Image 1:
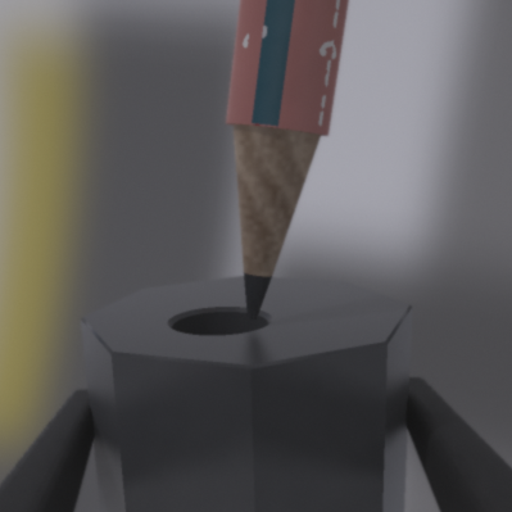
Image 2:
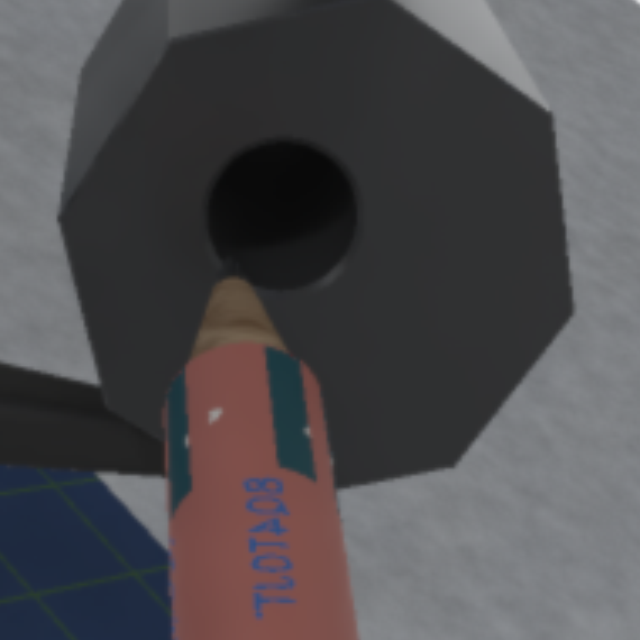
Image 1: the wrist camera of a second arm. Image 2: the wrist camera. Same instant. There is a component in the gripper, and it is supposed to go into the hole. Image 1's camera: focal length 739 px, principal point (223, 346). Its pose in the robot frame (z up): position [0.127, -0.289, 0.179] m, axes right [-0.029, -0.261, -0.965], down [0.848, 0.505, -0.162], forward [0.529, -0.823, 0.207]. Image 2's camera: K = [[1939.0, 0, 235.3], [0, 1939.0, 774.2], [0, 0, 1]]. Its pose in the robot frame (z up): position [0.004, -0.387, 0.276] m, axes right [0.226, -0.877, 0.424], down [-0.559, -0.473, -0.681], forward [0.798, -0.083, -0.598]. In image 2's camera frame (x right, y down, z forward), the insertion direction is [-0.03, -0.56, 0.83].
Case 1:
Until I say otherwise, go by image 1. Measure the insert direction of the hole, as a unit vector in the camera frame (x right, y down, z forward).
[0.04, 0.95, 0.31]
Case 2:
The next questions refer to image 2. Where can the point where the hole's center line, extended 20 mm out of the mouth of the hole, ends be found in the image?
(293, 292)
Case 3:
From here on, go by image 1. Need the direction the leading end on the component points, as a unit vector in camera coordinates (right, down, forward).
[-0.12, 0.96, 0.25]
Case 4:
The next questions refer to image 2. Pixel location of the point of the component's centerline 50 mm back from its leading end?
(259, 581)
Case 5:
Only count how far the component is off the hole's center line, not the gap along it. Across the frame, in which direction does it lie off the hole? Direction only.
left
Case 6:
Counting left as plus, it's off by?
5.5 mm
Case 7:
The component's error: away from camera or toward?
Away from the camera.
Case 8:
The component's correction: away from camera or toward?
Toward the camera.
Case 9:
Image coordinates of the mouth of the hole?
(282, 219)
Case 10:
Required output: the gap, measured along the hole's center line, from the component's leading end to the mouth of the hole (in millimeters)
1.3 mm
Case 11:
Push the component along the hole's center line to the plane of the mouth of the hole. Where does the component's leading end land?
(229, 259)
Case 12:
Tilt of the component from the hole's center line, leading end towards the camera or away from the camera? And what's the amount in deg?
towards, 10 degrees
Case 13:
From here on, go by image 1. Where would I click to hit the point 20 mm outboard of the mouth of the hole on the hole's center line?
(214, 184)
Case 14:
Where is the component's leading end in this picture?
(252, 318)
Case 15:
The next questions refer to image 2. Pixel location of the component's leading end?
(229, 263)
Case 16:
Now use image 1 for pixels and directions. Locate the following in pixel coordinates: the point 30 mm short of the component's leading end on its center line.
(281, 99)
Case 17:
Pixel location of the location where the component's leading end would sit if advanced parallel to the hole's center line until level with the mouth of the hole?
(252, 327)
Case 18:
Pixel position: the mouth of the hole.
(220, 320)
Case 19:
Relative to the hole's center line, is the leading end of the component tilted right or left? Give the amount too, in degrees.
left, 9 degrees
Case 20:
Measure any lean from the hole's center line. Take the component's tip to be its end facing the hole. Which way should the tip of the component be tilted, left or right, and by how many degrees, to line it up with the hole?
Right, 9 degrees
